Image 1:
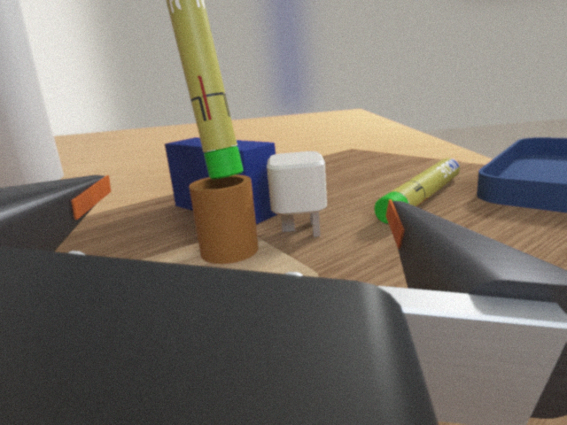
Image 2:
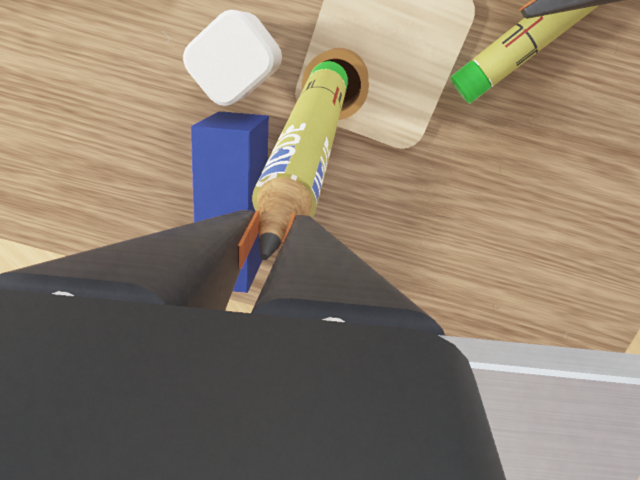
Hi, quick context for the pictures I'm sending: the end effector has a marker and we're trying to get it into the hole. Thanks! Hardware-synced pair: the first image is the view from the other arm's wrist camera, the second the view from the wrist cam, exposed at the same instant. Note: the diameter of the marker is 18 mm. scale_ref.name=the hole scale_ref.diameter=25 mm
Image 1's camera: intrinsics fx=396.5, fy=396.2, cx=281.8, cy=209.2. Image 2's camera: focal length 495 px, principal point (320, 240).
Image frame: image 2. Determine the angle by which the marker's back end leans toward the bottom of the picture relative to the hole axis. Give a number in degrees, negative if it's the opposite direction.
11
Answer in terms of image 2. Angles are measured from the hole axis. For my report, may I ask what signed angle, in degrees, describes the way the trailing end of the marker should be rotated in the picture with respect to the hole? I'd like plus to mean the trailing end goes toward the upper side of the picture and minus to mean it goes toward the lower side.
+11°
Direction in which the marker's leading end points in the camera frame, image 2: [0.12, -0.55, 0.83]
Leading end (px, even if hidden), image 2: (328, 80)
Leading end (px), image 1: (227, 175)
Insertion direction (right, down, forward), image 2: [0.08, -0.38, 0.92]
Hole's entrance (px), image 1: (220, 182)
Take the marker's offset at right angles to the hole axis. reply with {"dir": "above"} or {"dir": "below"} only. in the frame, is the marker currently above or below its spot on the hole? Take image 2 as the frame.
{"dir": "above"}
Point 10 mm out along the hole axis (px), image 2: (333, 88)
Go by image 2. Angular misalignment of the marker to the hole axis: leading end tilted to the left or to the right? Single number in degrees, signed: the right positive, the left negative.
2
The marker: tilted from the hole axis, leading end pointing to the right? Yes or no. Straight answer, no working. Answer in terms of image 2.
Yes
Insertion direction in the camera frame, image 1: [0.08, 0.94, 0.32]
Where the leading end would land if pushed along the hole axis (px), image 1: (227, 181)
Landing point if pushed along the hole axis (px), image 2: (329, 79)
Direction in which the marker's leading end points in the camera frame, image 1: [0.21, 0.96, 0.17]
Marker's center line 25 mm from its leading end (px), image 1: (215, 128)
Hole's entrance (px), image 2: (335, 86)
